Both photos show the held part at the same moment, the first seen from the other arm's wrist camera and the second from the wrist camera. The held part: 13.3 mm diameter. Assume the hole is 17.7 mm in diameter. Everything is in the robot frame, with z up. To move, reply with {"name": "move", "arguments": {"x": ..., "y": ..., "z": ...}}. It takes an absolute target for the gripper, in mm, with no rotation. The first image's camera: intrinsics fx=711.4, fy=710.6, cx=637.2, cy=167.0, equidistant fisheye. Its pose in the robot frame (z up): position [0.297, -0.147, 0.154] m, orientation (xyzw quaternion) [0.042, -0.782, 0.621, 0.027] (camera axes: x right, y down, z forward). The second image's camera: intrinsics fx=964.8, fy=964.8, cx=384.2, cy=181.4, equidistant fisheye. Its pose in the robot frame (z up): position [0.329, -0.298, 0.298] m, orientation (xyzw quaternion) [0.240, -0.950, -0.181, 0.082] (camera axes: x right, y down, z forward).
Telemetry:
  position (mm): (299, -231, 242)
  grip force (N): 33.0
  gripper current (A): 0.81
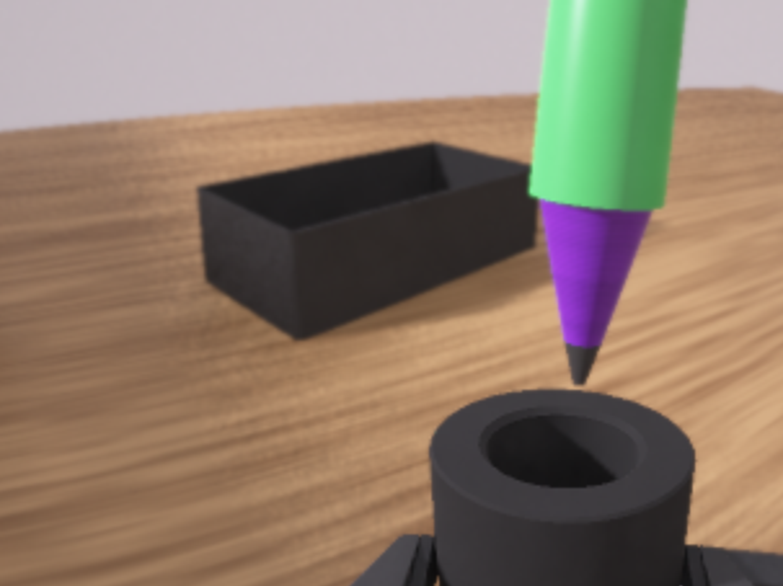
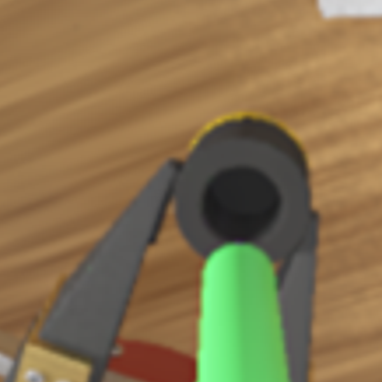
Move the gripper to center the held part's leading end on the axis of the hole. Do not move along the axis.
{"name": "move", "arguments": {"x": 301, "y": -236, "z": 241}}
